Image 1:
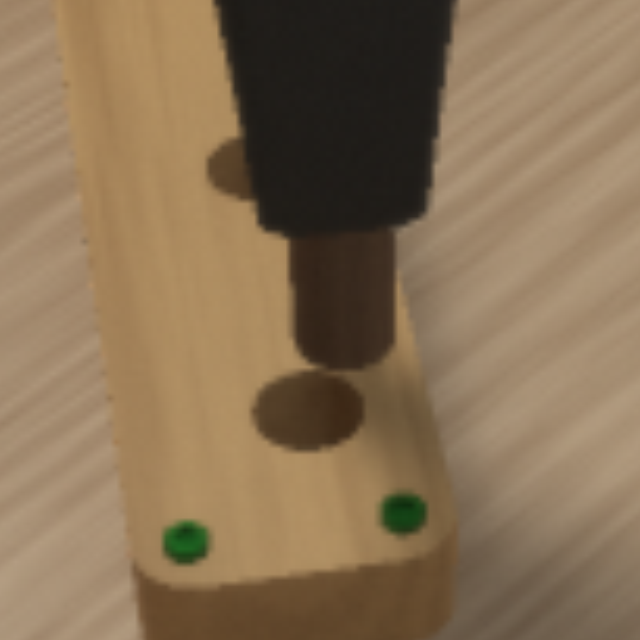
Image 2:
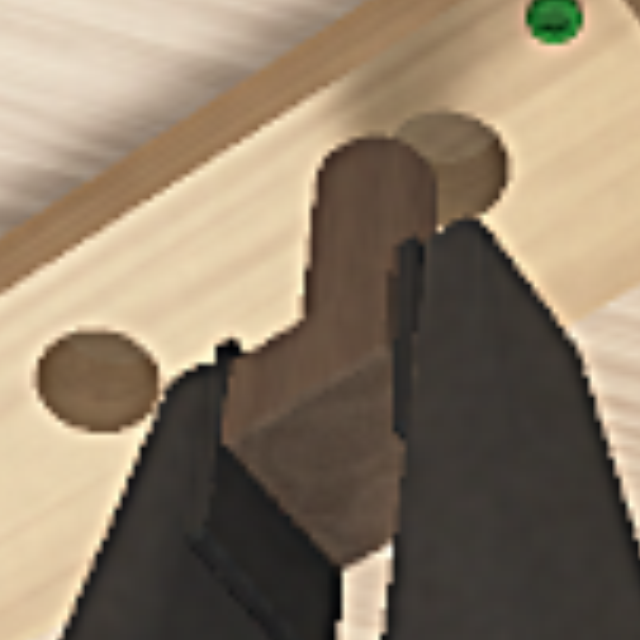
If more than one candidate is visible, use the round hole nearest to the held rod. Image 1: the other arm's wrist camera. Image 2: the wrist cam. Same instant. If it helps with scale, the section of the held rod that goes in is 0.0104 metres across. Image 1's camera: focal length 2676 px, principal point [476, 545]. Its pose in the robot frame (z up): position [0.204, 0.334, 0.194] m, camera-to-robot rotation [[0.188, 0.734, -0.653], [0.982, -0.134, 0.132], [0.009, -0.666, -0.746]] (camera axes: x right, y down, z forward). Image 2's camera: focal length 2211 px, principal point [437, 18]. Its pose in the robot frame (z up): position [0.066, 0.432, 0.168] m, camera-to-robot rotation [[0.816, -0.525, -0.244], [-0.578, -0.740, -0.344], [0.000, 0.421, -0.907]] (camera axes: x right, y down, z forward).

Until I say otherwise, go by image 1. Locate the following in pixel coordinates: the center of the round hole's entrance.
[308, 410]
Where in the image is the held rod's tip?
[344, 335]
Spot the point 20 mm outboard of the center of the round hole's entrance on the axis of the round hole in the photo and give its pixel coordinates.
[300, 264]
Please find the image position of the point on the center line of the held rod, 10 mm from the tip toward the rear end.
[341, 262]
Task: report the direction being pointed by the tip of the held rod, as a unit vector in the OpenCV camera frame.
[-0.01, 0.67, 0.75]
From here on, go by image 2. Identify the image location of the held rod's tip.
[375, 189]
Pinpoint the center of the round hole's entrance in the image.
[444, 169]
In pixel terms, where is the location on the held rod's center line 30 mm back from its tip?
[365, 391]
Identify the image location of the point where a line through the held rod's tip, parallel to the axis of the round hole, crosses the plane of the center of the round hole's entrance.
[377, 155]
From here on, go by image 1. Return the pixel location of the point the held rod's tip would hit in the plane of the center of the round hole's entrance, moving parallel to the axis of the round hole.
[346, 378]
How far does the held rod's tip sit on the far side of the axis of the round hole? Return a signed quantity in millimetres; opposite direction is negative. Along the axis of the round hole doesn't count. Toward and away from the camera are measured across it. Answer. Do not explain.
+4.5
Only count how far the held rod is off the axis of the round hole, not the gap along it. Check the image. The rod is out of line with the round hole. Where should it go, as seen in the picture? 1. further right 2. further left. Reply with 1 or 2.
2
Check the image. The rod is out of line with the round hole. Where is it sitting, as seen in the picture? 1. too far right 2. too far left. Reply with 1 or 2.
1
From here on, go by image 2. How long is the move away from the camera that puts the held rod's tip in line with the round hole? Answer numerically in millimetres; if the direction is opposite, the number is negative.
+1.2
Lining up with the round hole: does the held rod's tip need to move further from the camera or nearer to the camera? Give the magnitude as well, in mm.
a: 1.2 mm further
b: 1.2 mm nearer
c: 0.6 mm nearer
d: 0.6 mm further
a
